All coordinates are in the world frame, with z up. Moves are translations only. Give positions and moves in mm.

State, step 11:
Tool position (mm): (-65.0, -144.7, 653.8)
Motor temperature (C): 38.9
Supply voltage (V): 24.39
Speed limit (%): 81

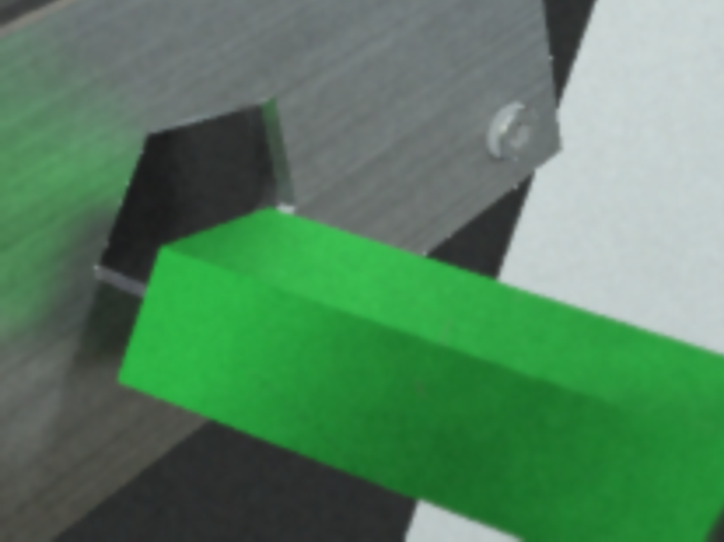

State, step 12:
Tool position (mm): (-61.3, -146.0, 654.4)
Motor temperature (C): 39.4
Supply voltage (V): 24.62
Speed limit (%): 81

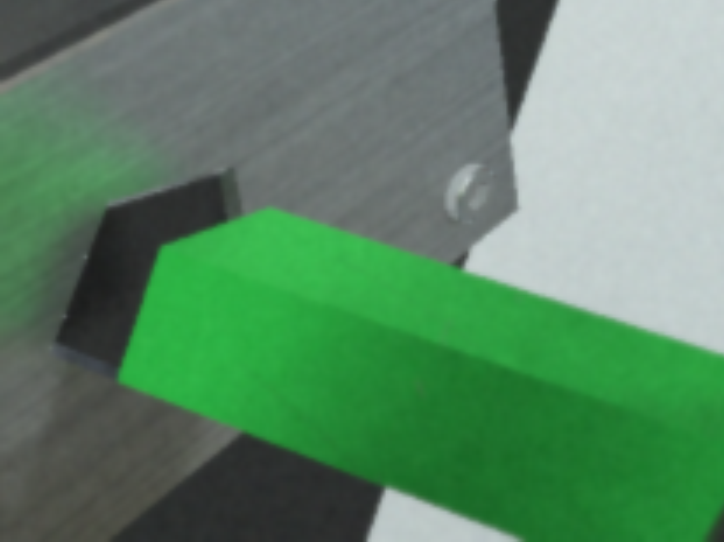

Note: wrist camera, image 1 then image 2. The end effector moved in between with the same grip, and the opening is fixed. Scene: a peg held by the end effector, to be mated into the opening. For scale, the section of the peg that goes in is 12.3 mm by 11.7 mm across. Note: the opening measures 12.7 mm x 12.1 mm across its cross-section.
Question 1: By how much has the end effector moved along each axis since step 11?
(3.7, -1.3, 0.6)
